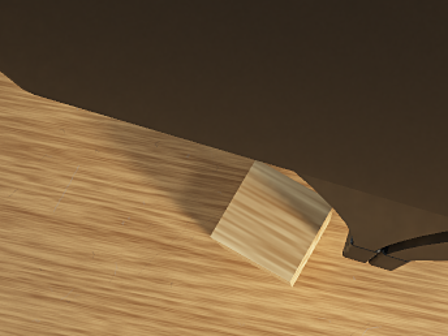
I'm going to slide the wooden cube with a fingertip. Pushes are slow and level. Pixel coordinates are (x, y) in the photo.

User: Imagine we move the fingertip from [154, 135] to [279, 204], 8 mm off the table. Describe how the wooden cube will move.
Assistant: It slides, and turns clockwise by about 30° (seen from above).
